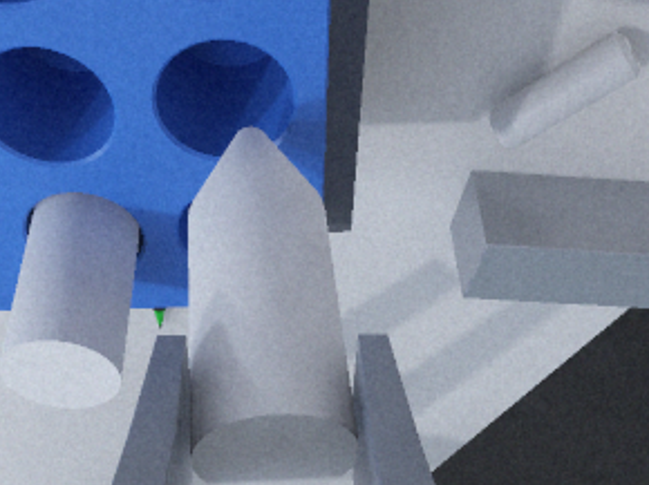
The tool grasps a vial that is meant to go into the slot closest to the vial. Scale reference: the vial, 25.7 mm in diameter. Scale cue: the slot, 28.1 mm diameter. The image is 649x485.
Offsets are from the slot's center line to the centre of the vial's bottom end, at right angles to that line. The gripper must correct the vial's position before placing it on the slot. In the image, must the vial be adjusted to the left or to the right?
To the left

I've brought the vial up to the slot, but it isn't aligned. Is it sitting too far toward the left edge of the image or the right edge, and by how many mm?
The right edge, 5.3 mm

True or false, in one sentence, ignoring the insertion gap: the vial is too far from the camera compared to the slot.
True, it is too far from the camera.

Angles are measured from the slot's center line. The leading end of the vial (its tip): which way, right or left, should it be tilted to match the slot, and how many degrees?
Right, 4°

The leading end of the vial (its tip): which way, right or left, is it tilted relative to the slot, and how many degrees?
Left, 4°

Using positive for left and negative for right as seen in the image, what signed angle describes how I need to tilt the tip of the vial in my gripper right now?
-4°
